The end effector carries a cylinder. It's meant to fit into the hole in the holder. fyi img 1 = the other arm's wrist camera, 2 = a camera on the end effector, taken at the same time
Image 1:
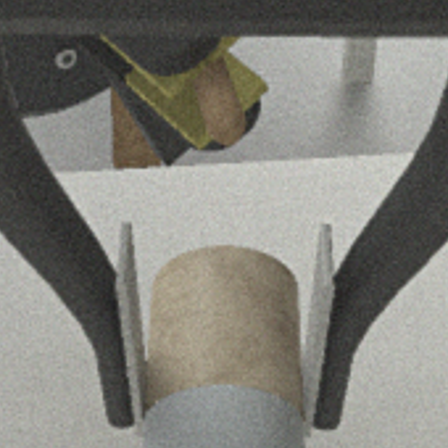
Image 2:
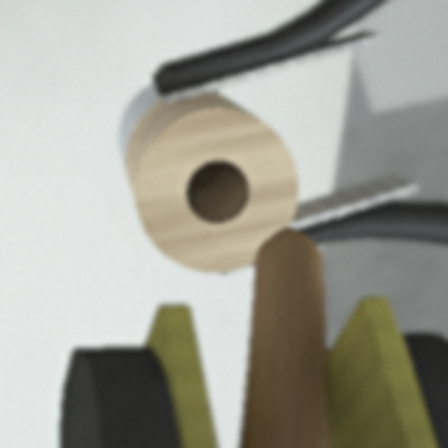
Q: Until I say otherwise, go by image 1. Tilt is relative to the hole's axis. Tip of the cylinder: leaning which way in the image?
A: Right
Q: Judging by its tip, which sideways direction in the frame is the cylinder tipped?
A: Right
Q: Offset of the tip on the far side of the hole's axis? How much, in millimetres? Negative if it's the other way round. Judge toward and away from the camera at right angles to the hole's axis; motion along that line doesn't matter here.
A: -2.7
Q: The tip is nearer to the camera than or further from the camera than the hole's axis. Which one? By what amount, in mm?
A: Nearer, 2.7 mm
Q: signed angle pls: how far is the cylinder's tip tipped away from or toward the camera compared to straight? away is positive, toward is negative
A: -15°
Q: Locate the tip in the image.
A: [230, 135]
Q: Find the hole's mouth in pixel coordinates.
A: [225, 293]
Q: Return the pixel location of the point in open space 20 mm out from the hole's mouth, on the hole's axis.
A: [226, 190]
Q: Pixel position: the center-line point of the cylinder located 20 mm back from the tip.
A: [211, 79]
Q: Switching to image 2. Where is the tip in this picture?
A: [288, 243]
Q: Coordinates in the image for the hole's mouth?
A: [217, 192]
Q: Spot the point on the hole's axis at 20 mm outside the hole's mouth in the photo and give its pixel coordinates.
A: [246, 232]
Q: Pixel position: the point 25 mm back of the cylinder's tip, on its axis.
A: [285, 406]
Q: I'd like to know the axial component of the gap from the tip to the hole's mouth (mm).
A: 28.9 mm
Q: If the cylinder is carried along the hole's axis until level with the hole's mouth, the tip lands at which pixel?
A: [237, 182]
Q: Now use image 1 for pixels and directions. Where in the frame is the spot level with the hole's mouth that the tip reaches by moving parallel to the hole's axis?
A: [228, 281]
